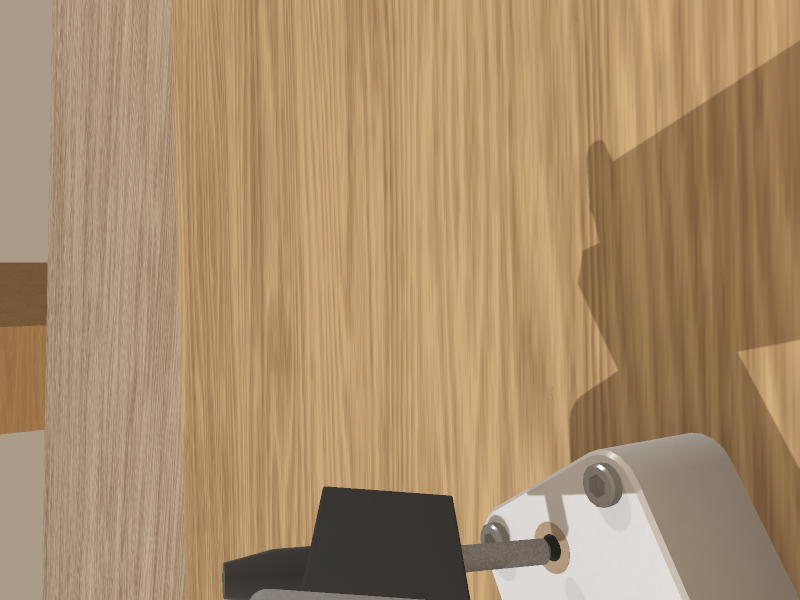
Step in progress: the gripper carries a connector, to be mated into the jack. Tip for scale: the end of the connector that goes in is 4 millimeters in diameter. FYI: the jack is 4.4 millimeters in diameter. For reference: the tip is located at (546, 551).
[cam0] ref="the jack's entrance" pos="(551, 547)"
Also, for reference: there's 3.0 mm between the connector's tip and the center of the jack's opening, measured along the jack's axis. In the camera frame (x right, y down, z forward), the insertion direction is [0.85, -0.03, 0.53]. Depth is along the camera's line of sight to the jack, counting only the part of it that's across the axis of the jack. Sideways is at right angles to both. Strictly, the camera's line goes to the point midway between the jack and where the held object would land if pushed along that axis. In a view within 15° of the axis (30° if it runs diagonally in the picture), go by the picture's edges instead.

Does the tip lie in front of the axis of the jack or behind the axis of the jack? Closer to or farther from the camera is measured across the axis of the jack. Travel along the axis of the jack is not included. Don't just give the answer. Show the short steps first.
Tip at (546, 551), jack at (551, 547)
Gap along the axis ≈ 3.0 mm
Pushed straight in, it lands at (560, 547)
Its miss has a component of 8.6 px toward the viewer
Scale that way ≈ 4.02 px/mm
Offset = 8.6 / 4.02 = 2.1 mm
So: In front
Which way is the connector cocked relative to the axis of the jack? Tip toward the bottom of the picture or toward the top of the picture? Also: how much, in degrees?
Down, 8°
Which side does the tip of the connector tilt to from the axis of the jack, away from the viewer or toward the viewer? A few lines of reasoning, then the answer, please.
If it were straight, the connector would be seen about 50° from end-on
It's seen about 63° from end-on
Its tail end leans 63 - 50 = 13° away from the viewer, so its tip points toward the viewer
So: Toward
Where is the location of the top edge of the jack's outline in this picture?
(547, 534)
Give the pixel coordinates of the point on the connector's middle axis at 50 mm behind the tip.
(226, 580)
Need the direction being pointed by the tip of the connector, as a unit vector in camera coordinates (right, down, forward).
[0.95, 0.01, 0.30]
